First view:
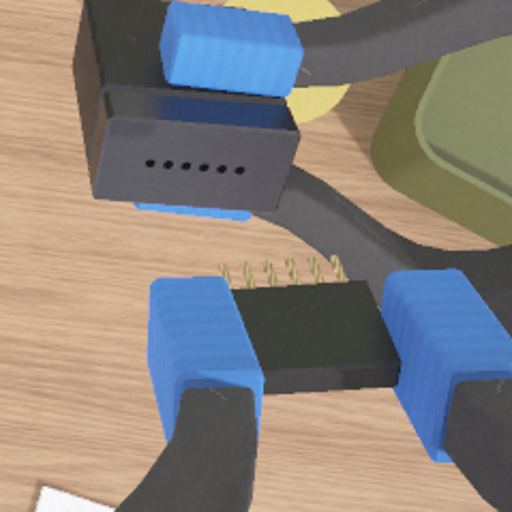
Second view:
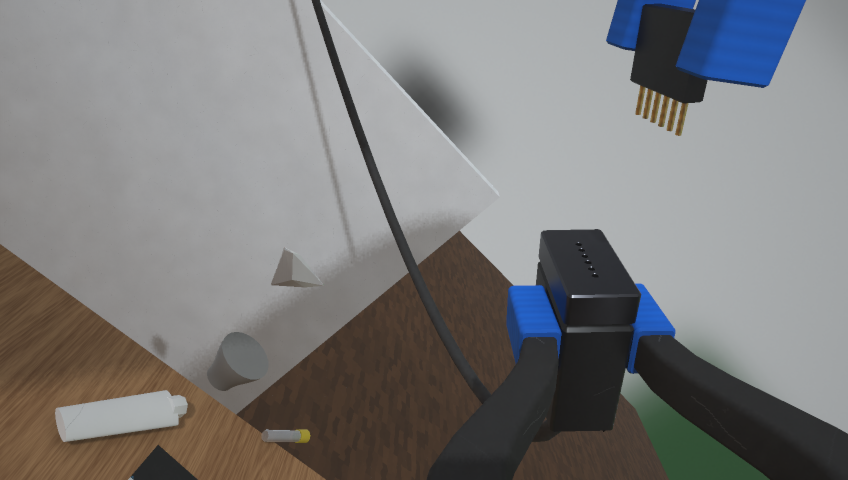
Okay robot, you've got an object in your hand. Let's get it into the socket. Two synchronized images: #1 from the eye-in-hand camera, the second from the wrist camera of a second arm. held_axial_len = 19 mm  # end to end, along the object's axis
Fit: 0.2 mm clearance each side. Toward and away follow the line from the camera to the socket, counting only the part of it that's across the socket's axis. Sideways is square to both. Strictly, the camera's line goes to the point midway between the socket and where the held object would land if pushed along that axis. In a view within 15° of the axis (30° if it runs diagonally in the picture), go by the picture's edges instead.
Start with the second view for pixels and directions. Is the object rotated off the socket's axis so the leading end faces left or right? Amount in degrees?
0°
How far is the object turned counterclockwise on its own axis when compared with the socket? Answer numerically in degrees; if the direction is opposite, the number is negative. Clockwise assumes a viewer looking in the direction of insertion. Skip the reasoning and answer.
11
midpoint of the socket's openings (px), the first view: (195, 167)
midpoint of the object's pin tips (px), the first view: (278, 262)
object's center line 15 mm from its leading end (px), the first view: (309, 353)
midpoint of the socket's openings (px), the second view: (586, 258)
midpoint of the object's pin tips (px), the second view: (656, 124)
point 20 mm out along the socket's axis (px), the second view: (599, 169)
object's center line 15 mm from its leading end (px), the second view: (674, 35)
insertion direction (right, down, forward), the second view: [0.02, 0.87, 0.49]
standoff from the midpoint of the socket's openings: 29.8 mm
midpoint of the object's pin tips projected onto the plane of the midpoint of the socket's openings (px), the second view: (629, 265)
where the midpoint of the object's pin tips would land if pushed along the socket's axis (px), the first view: (229, 121)
